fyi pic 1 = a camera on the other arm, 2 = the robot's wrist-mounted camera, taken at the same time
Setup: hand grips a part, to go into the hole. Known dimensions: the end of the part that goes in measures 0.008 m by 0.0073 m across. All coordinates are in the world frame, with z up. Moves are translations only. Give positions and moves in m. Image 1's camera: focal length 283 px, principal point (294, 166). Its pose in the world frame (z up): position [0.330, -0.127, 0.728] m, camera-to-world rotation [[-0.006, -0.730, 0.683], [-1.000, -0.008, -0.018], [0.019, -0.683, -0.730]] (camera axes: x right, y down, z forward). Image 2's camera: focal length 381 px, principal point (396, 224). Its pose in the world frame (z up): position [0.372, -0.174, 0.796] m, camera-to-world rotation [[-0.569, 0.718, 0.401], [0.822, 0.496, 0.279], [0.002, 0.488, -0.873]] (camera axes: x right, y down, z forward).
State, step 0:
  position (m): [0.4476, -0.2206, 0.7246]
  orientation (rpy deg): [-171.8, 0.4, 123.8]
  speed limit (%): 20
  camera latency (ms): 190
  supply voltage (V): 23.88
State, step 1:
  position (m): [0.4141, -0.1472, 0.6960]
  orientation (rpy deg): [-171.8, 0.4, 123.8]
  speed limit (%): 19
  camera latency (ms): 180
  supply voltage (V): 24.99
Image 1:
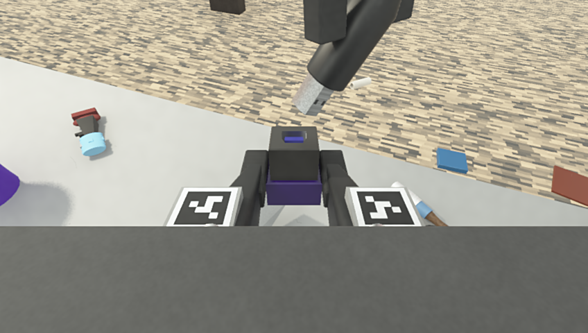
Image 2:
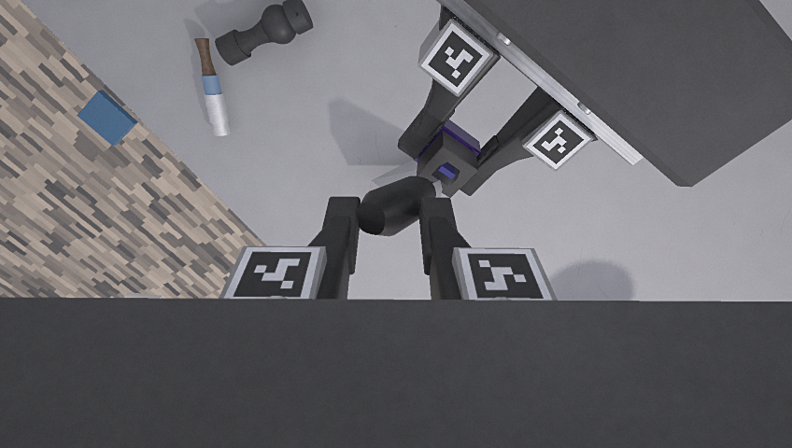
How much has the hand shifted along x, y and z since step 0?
[-0.0335, 0.0734, -0.0286]
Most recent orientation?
[-171.8, 0.4, 123.8]
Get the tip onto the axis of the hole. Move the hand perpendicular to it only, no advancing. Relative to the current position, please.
[-0.0041, 0.0037, 0.0007]
